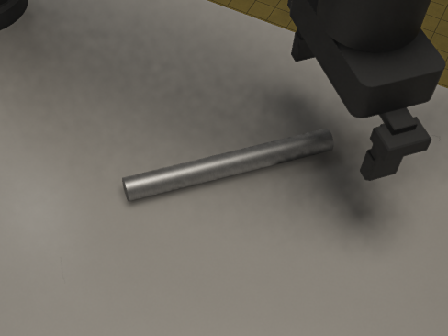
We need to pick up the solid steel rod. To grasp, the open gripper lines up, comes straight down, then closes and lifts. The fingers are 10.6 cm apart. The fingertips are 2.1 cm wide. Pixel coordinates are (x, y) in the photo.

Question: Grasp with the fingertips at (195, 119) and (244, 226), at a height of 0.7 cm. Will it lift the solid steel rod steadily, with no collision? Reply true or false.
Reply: true
